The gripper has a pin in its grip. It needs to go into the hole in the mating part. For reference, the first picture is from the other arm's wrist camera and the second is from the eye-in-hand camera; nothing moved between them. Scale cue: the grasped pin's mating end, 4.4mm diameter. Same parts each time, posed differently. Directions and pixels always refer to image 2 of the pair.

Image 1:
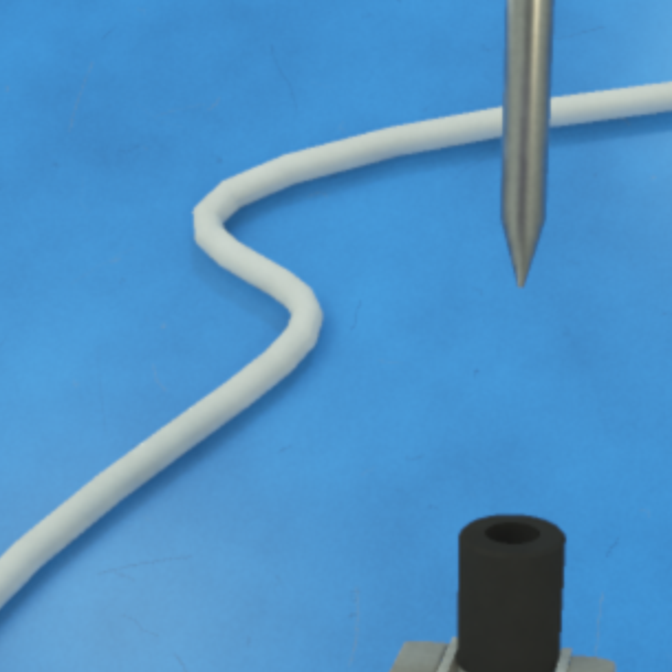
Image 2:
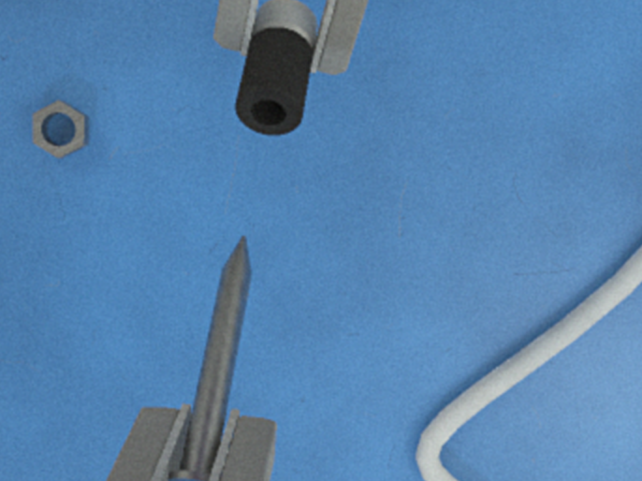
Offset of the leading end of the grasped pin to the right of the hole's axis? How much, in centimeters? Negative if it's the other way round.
0.0

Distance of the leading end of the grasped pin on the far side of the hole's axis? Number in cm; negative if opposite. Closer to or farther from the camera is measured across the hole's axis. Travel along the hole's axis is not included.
0.0

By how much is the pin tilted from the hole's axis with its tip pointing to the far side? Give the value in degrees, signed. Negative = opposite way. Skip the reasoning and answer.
0

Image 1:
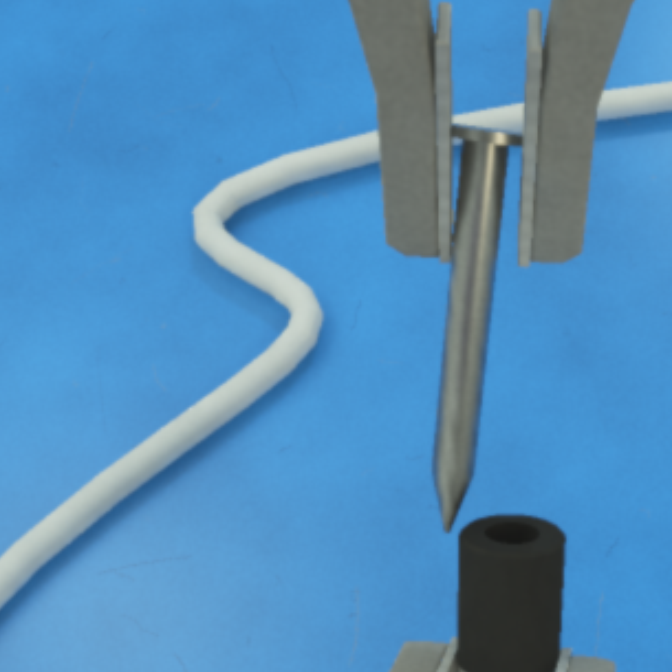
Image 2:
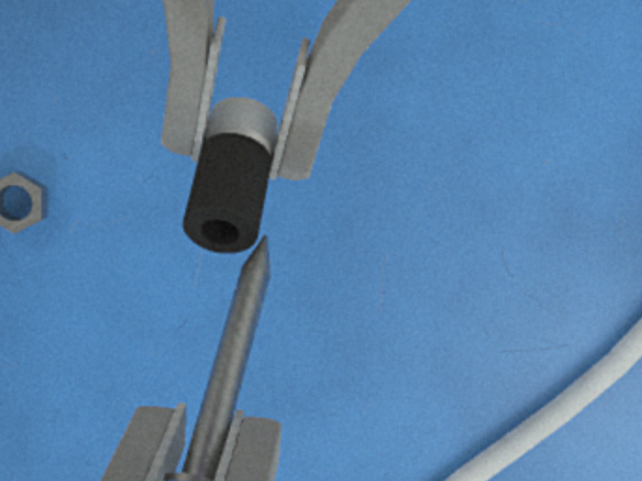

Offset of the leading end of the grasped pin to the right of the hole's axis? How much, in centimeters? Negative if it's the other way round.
0.7

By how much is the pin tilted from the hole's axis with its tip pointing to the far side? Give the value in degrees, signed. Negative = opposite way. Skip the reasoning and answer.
-2

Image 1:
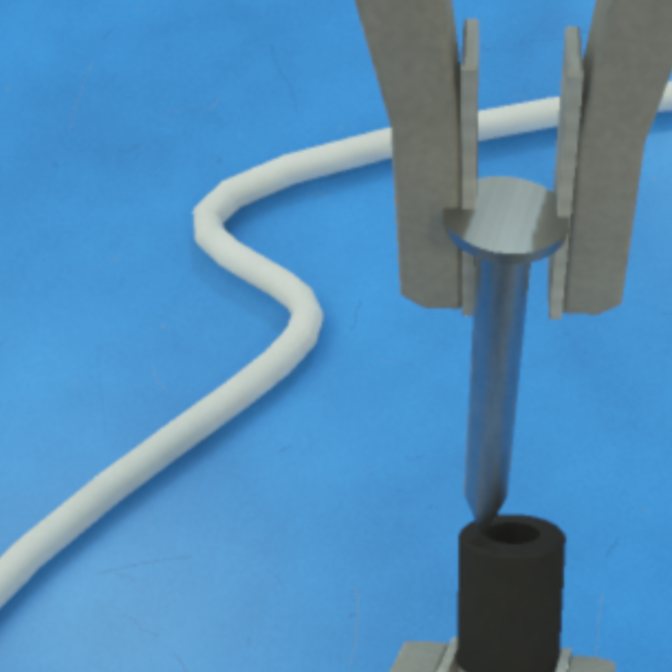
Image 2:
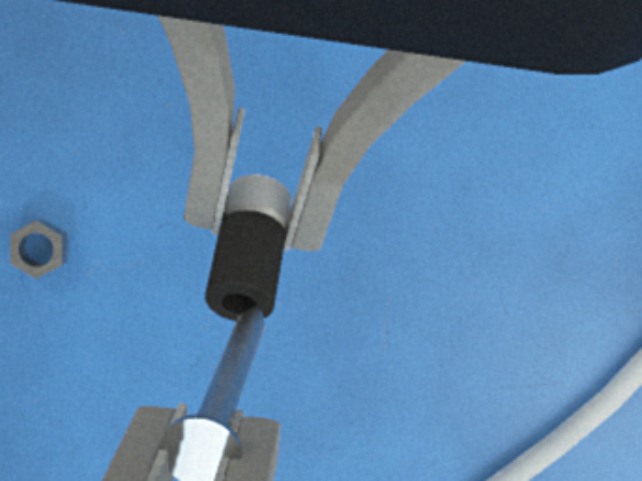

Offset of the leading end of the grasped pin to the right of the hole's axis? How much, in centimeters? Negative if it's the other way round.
0.3

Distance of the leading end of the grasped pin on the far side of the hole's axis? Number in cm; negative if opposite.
-0.1

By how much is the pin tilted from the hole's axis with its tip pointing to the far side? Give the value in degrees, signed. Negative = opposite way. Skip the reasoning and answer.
29

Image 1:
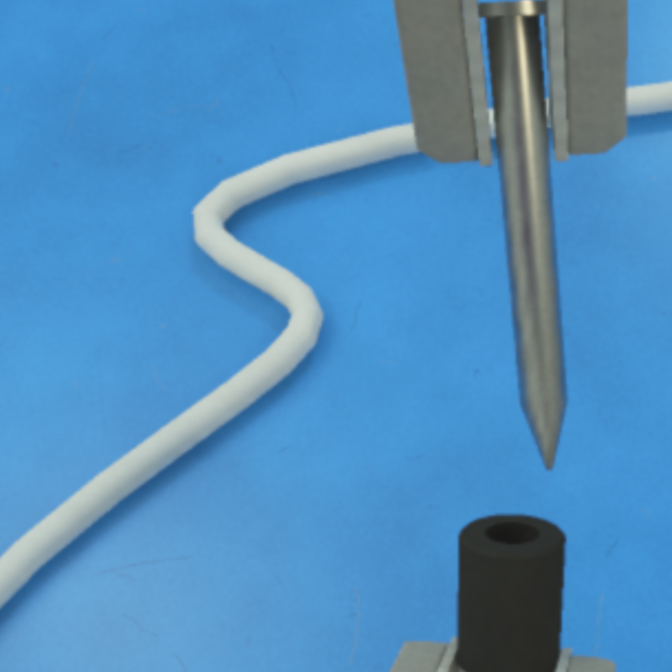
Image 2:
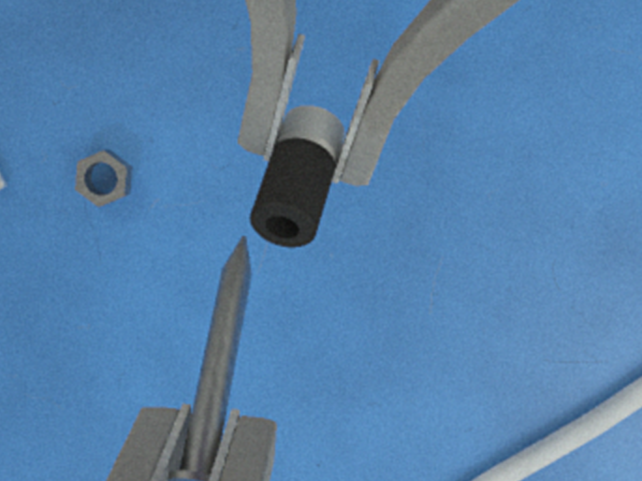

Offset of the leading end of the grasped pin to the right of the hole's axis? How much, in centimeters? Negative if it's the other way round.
-0.5

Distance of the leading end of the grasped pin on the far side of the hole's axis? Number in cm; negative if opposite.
-0.9

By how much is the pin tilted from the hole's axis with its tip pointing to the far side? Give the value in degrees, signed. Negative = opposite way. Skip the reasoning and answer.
2

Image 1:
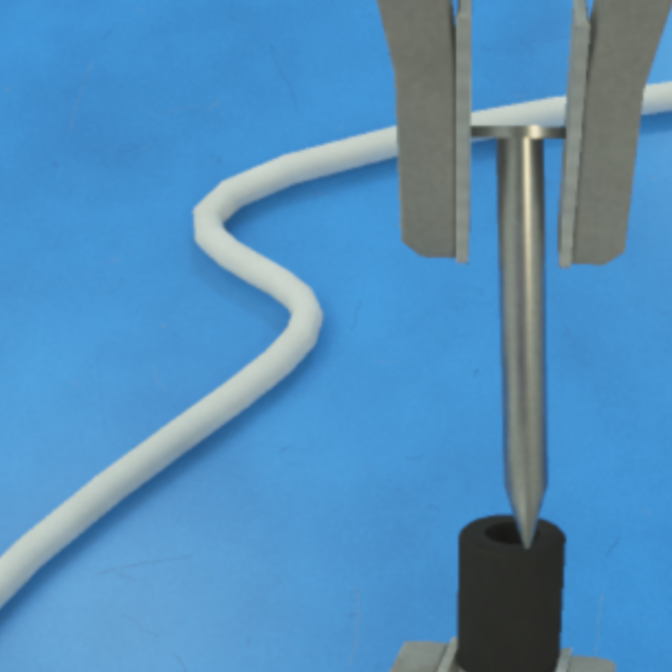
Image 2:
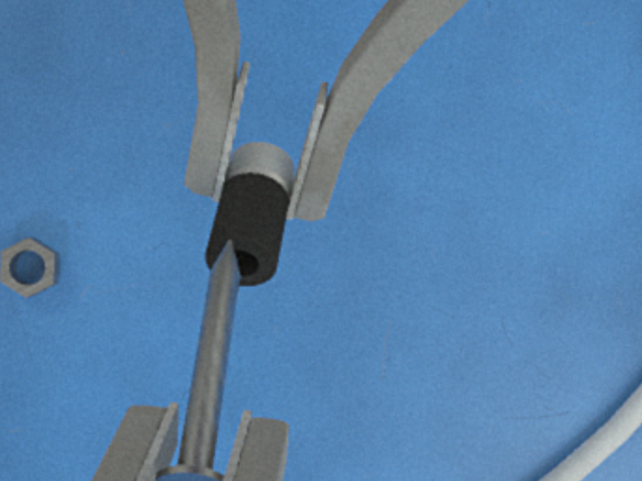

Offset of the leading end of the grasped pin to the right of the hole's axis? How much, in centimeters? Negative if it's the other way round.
-0.2

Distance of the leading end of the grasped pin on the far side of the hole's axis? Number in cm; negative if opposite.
-0.5

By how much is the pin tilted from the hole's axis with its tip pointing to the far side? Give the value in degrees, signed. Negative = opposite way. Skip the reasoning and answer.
-4

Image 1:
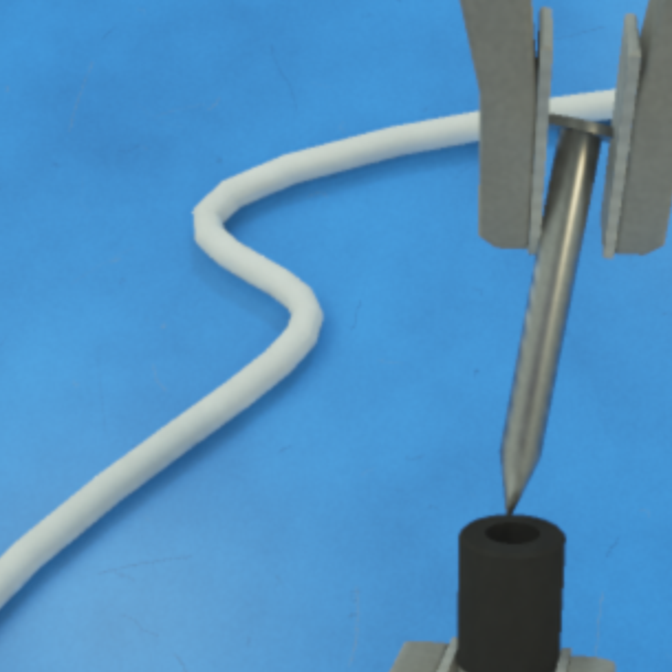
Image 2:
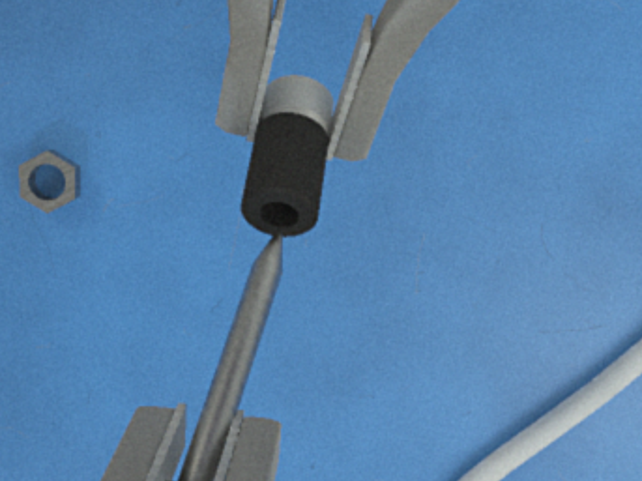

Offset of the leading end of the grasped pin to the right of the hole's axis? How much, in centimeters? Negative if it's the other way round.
0.1

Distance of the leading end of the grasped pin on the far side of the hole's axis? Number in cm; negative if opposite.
0.1

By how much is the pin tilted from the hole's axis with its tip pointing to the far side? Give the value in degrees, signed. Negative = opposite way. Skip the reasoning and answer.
-8
